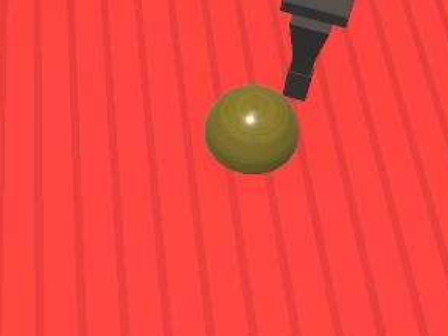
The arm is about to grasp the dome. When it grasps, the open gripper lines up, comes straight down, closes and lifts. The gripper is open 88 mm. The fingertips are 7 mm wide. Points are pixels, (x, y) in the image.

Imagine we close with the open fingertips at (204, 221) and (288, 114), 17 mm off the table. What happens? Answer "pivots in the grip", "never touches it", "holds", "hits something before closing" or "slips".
hits something before closing
